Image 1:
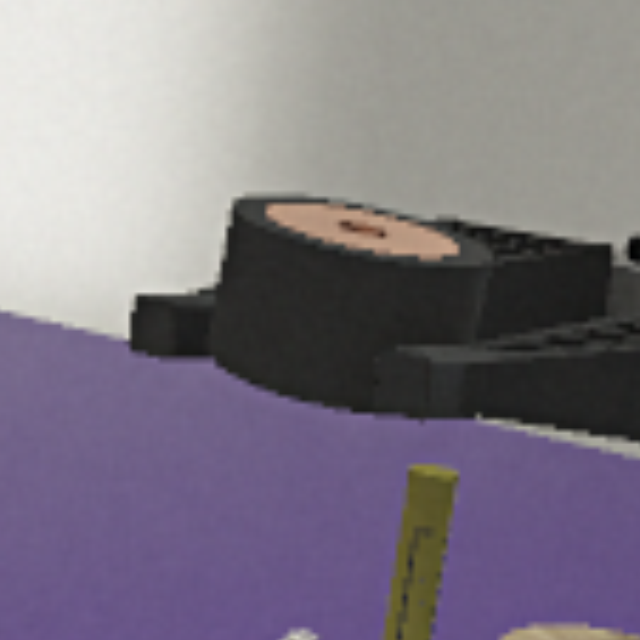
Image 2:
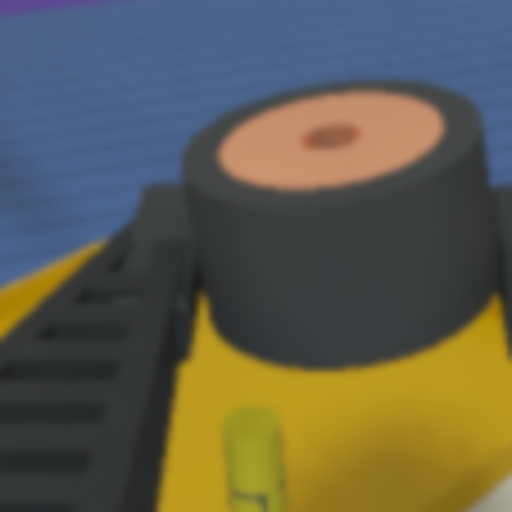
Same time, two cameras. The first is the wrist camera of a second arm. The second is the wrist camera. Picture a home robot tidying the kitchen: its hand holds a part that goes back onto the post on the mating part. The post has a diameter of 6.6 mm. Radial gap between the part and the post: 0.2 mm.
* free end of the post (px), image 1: (434, 470)
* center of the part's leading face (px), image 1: (332, 375)
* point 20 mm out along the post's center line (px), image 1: (458, 321)
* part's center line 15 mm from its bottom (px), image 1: (355, 264)
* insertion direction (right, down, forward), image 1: [-0.13, 0.94, 0.31]
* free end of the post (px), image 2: (251, 421)
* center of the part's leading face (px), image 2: (355, 292)
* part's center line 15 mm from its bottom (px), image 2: (336, 174)
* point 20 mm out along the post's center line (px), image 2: (237, 261)
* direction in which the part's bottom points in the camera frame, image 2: [0.14, 0.95, 0.28]
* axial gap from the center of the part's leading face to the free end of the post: 10.5 mm
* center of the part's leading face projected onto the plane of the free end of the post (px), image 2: (360, 372)
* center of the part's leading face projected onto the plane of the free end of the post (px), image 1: (321, 453)
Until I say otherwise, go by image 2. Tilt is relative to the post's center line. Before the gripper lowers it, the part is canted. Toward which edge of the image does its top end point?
Left
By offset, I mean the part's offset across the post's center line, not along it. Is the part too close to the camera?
No.
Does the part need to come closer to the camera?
Yes.
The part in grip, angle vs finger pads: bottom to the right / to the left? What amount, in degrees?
right, 8°
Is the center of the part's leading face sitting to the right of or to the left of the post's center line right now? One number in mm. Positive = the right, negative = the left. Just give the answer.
12.8
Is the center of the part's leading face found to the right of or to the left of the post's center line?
right
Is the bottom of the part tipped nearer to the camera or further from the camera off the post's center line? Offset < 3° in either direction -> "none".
none
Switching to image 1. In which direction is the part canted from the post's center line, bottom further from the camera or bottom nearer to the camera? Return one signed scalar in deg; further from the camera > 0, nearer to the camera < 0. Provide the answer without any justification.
3
